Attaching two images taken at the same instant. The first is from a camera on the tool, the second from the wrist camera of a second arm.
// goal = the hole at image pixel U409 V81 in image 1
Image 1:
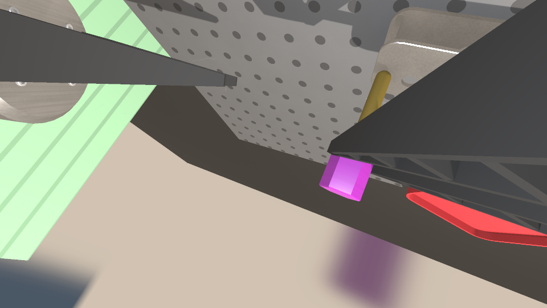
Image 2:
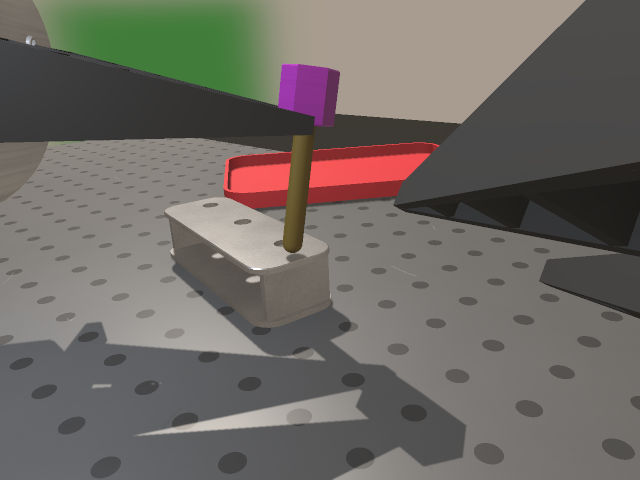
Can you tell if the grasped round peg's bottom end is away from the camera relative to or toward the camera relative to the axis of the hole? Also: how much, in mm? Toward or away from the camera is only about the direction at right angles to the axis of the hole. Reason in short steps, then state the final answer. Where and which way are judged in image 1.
Image 1: tip at [385, 71], hole at [409, 81]
Image 2: tip at [291, 252], hole at [283, 243]
Let g be the gap along the axis, d the offset away from image 1's camera, and s the offset to the right in image 1
s ≈ -12.2 mm
In image 1 it looks -2.8 mm out along the axis: 0.74 g + 0.67 d + 0.04 s = -2.8
In image 2 it looks 2.6 mm across the axis (right is positive): 0.84 d - 0.54 s = 2.6
Solving: g = 1.2 mm, d = -4.7 mm
Answer: Toward, 4.7 mm

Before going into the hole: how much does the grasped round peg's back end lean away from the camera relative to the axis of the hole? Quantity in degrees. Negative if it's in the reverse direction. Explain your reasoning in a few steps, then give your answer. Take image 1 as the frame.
If it were straight, the grasped round peg would be seen about 47° from end-on
It's seen about 58° from end-on
Its back end leans 58 - 47 = 11° away from the camera, so its tip points toward the camera
Answer: 11

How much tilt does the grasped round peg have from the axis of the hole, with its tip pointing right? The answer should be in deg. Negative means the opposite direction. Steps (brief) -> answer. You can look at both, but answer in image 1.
Tip at [385, 71]
50 mm back along its center line: [350, 163]
If it were straight, that would be at [353, 157]
The difference has a component of 2.2 px left
At about 2.29 px/mm, that's 2.2 / 2.29 = 1.0 mm
Its back end leans asin(1.0 / 50) = 1° that way, so its tip points right
Answer: 1

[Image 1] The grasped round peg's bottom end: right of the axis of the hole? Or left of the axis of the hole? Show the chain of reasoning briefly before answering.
Tip at [385, 71], hole at [409, 81]
Gap along the axis ≈ 1.0 mm
Pushed straight in, it lands at [386, 70]
Its miss has a component of 26.2 px left
Scale that way ≈ 2.15 px/mm
Offset = 26.2 / 2.15 = 12.2 mm
Answer: Left
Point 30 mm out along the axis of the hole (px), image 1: [393, 131]
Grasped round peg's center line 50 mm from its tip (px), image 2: [306, 113]
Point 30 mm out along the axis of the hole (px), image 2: [277, 167]
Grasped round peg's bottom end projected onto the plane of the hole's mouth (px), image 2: [291, 255]

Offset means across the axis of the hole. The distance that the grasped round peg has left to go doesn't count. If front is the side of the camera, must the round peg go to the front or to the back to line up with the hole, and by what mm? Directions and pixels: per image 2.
To the back, 12.8 mm.

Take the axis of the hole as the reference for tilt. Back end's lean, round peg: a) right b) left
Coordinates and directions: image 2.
a

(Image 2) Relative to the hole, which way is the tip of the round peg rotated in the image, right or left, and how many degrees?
Left, 10 degrees
